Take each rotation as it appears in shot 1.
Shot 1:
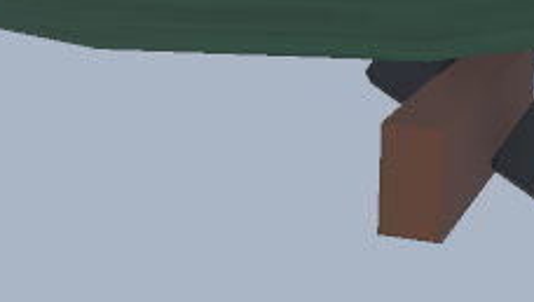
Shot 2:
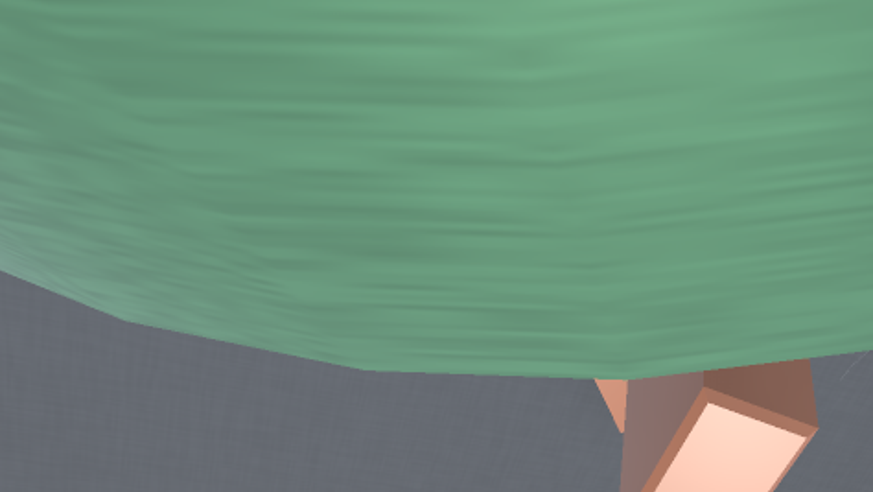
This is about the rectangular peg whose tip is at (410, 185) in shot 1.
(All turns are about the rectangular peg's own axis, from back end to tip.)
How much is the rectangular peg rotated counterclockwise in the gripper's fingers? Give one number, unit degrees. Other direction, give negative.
29
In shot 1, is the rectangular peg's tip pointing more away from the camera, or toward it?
Toward
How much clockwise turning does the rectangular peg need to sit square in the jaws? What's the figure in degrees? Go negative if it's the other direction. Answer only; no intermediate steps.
29
